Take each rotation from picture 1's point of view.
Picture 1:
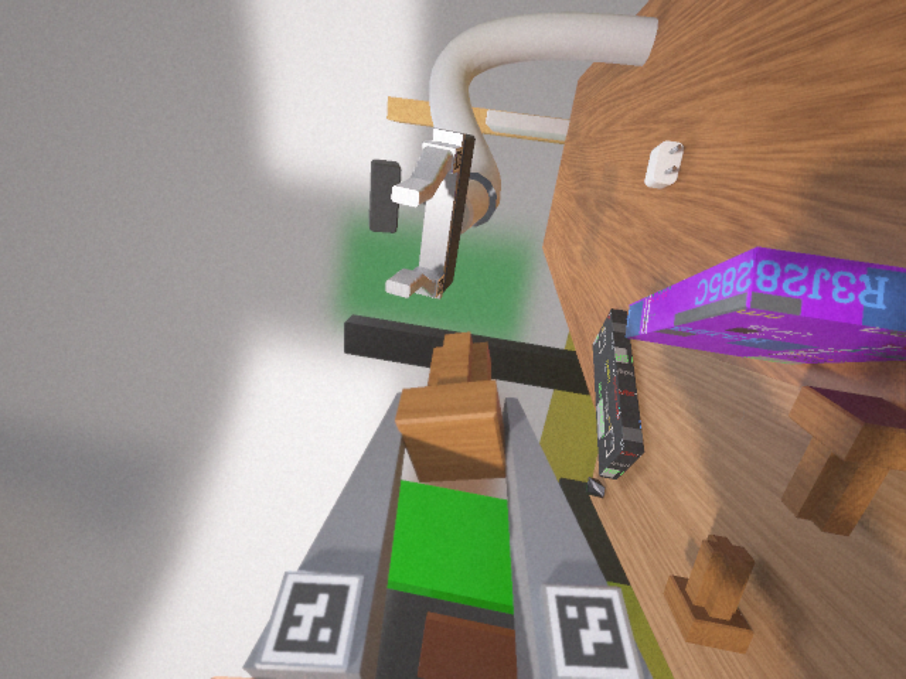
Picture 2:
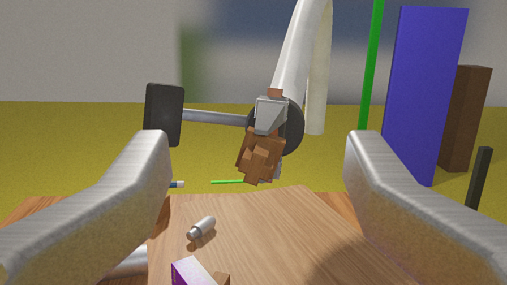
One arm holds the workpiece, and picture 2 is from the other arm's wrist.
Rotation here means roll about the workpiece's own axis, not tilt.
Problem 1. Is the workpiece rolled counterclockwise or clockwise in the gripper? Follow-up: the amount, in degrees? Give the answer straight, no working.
counterclockwise, 13 degrees
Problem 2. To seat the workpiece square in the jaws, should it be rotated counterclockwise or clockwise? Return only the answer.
clockwise
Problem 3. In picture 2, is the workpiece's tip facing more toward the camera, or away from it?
toward
